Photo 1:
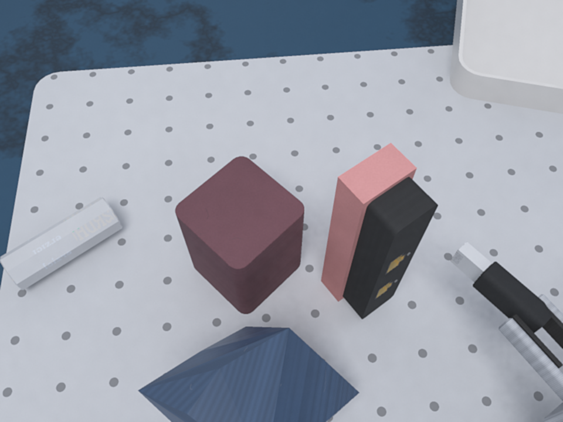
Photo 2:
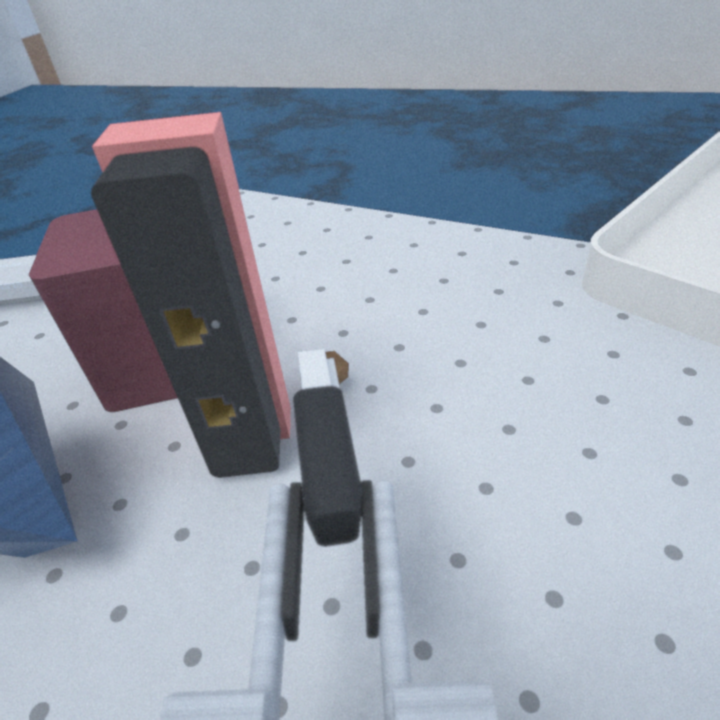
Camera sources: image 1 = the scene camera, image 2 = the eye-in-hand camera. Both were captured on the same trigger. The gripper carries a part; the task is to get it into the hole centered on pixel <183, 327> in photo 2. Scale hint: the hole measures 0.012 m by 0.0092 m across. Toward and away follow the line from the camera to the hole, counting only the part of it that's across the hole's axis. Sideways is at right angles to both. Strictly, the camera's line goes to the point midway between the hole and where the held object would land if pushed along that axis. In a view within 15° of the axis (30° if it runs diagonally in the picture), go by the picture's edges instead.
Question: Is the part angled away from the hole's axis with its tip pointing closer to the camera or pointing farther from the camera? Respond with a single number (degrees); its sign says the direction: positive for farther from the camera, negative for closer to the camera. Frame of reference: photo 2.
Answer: 1

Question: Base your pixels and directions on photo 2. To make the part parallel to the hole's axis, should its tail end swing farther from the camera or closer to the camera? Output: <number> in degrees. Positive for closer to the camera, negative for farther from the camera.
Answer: -1

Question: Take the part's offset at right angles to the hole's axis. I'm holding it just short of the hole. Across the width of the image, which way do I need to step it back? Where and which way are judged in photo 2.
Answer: To the left.

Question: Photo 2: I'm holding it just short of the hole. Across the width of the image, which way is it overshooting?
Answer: To the right.

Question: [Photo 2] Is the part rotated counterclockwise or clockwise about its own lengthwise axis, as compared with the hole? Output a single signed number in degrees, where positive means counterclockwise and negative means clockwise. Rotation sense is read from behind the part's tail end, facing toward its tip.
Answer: -5

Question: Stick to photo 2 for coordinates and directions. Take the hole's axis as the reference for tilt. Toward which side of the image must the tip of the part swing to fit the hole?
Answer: Right

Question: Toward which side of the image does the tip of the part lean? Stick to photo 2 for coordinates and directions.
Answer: Left
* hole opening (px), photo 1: [394, 263]
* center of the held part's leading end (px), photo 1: [458, 251]
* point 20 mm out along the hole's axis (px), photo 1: [425, 297]
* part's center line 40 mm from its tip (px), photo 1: [528, 312]
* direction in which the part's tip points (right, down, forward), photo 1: [-0.66, -0.65, 0.36]
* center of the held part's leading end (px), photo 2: [312, 367]
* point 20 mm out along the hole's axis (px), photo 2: [169, 379]
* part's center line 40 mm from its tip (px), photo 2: [332, 495]
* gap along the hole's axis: 11.1 mm
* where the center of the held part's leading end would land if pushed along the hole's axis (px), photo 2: [312, 340]
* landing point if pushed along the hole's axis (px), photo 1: [441, 234]
